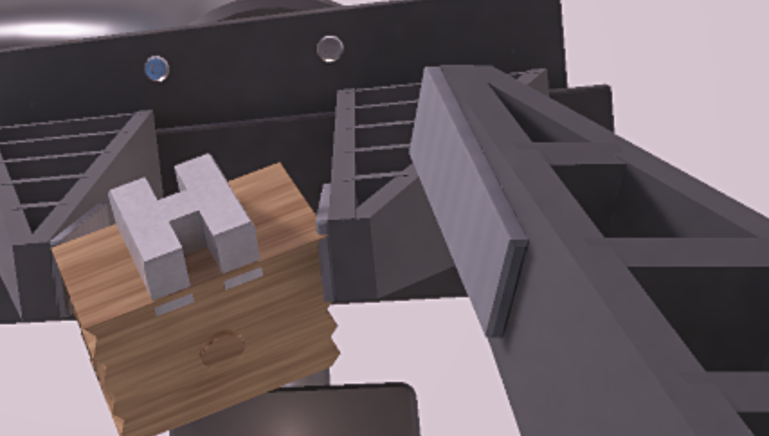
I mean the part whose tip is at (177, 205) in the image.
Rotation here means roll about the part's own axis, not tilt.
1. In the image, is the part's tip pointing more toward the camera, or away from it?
toward
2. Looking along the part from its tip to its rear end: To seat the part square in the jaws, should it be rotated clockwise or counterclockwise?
clockwise
